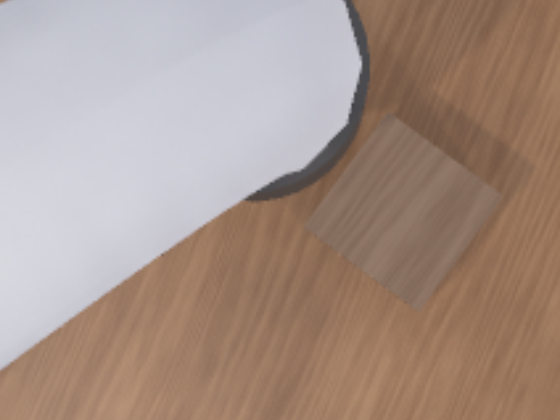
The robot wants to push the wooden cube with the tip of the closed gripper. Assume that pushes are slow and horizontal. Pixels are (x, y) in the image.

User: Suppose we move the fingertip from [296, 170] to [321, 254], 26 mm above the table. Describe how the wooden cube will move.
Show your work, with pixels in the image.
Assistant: In the image, it goes mostly down.
The center of mass is at [401, 213].
The push's line passes left of the center of mass.
Pushing down, left of the center of mass, turns it counterclockwise.
Answer: It slides, and turns counterclockwise by about 20° (seen from above).
